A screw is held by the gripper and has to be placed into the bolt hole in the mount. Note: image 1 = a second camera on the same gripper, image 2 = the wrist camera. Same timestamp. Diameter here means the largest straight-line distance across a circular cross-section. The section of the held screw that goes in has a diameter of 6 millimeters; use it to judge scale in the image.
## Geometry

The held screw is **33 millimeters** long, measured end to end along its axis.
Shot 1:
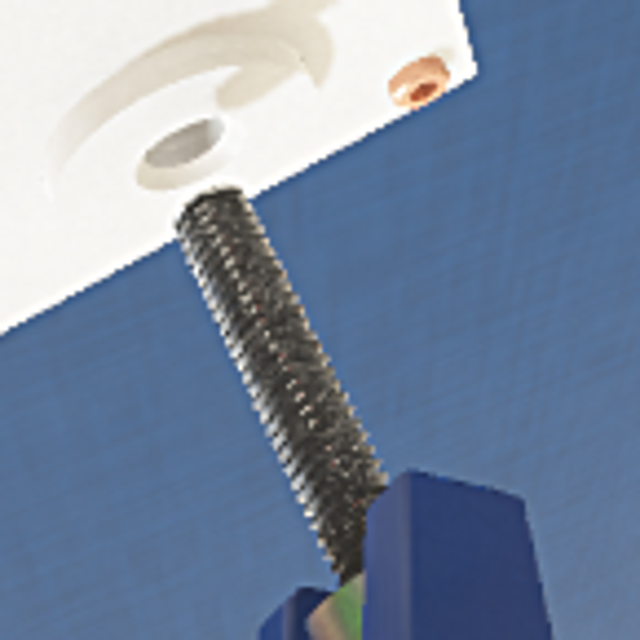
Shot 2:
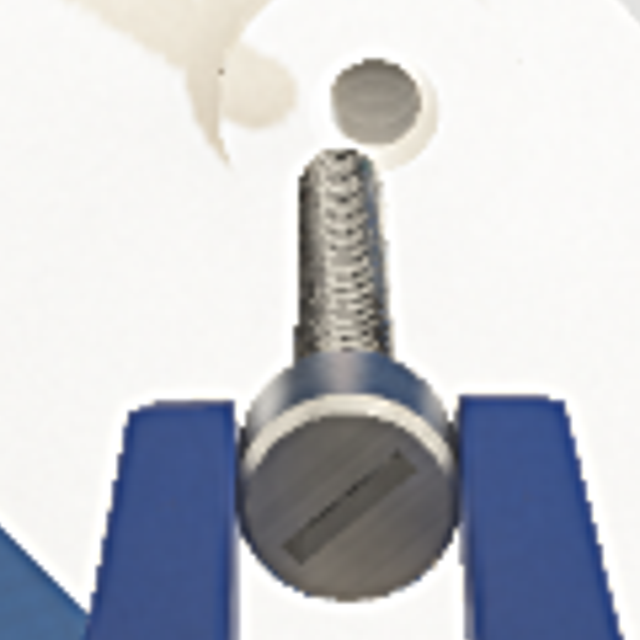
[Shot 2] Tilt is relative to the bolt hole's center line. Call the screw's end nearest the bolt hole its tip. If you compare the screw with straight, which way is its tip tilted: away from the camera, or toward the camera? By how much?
Away from the camera, 2 degrees
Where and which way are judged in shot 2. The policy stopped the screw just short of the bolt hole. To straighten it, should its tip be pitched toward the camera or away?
Its tip should be pitched toward the camera.
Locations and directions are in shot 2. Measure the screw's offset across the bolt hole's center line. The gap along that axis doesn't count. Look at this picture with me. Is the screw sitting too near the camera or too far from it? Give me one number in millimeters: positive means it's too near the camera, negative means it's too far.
-2.2 mm
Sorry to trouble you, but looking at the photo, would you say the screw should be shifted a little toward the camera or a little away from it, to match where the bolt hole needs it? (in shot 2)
toward
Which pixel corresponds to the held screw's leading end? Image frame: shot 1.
[206, 205]
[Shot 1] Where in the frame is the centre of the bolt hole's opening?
[191, 155]
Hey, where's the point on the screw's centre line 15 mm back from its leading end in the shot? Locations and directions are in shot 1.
[295, 389]
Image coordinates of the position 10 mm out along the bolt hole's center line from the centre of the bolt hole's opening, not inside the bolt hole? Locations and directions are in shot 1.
[239, 265]
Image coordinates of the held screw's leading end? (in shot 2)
[340, 186]
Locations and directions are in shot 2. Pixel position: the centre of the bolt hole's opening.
[374, 111]
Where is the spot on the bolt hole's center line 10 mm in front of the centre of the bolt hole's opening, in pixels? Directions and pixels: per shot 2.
[379, 184]
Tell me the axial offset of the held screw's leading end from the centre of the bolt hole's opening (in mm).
6.1
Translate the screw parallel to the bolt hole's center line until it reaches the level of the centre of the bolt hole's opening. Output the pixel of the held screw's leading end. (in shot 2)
[339, 141]
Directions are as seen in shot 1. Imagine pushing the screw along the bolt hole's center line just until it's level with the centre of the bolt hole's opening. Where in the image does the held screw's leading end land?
[177, 138]
